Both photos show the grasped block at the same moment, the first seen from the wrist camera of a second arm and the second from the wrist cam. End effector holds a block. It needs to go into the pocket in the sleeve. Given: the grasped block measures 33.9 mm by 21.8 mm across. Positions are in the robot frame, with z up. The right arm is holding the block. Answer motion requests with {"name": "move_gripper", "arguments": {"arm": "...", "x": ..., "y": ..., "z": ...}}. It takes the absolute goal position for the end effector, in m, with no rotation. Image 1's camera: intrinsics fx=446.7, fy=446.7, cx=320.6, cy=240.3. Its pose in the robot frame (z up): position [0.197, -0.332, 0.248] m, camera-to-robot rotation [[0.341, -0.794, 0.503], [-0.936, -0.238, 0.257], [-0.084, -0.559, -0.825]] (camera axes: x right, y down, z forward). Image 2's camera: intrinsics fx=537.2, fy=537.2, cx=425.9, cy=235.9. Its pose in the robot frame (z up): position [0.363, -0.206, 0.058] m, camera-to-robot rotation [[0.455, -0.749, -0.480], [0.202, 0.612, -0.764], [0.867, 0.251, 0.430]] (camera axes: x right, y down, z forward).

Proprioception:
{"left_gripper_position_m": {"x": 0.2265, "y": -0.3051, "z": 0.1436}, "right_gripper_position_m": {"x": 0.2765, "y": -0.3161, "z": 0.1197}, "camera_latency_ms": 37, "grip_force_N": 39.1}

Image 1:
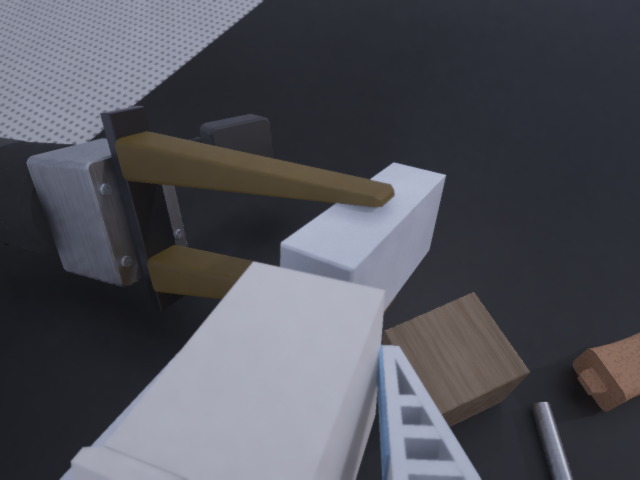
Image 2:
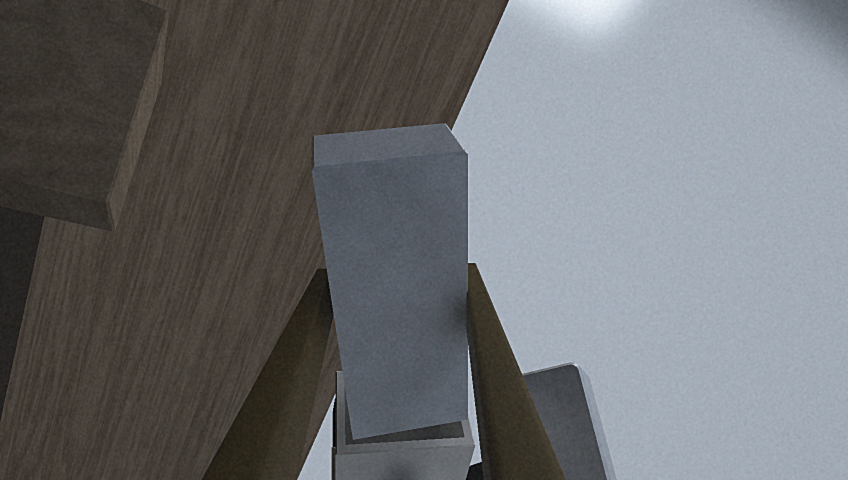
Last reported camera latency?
37 ms
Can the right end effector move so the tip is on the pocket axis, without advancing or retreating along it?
{"name": "move_gripper", "arguments": {"arm": "right", "x": 0.2768, "y": -0.3225, "z": 0.1205}}
